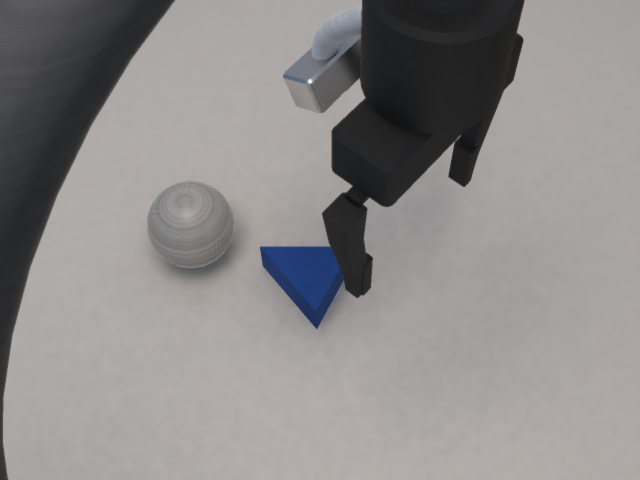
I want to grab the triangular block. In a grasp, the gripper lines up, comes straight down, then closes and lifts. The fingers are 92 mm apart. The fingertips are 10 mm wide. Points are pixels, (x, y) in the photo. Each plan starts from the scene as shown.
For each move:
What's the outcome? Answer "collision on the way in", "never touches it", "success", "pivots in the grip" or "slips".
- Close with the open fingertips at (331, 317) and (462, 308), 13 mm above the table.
collision on the way in
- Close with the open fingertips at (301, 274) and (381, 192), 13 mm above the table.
collision on the way in
